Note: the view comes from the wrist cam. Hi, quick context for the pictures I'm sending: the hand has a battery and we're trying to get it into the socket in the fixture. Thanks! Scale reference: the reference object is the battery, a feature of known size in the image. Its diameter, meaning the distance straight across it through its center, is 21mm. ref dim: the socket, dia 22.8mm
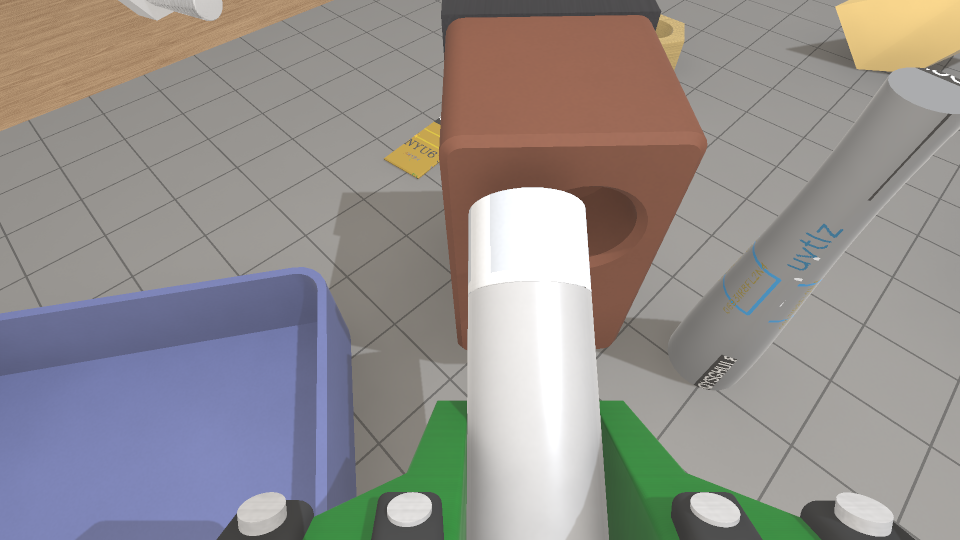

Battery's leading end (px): (526, 212)
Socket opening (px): (582, 232)
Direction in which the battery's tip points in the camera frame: [0.00, -0.96, 0.29]
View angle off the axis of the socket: 50°
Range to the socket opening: 10.0 cm
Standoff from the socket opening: 5.2 mm
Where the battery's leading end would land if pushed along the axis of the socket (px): (524, 191)

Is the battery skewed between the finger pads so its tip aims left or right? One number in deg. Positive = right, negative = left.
0

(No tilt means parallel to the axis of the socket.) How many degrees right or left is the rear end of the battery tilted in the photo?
5° left.

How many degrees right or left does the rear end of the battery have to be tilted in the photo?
5° right.

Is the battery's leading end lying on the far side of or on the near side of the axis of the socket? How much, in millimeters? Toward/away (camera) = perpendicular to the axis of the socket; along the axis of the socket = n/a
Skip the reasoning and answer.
14.5 mm to the near side

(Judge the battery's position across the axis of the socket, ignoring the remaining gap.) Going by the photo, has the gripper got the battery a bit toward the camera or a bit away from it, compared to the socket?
A bit toward the camera, 14.5 mm.

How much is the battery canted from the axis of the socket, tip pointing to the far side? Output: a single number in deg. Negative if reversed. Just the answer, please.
-19
